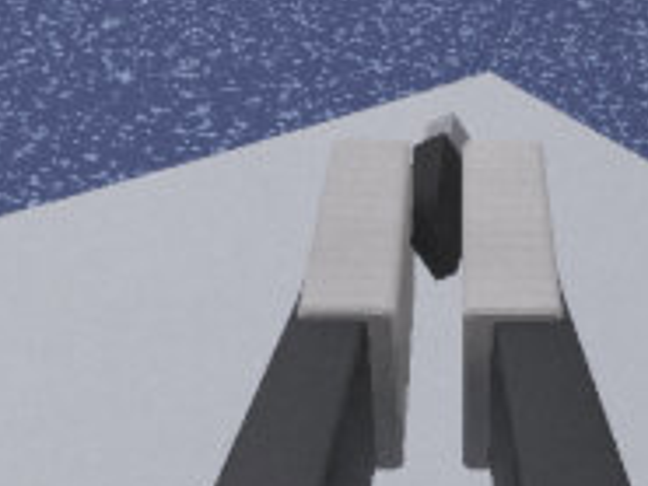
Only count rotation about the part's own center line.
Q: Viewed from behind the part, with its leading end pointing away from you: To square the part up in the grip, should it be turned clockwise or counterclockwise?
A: Clockwise

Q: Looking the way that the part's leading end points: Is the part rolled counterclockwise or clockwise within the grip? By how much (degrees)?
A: Counterclockwise, 29 deg

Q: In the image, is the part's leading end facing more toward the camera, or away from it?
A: Away

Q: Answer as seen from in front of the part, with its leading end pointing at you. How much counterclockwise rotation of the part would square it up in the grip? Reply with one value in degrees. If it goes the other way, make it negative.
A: 29
